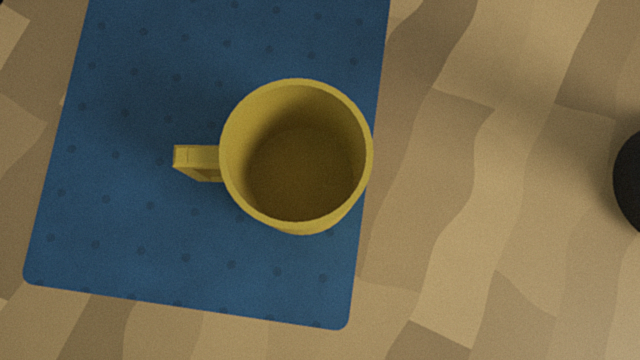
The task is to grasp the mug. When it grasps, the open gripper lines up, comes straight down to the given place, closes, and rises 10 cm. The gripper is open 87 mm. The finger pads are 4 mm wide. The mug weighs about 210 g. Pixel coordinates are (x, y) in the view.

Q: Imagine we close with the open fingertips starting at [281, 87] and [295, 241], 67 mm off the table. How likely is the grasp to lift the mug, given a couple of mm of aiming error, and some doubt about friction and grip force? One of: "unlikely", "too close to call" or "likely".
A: likely
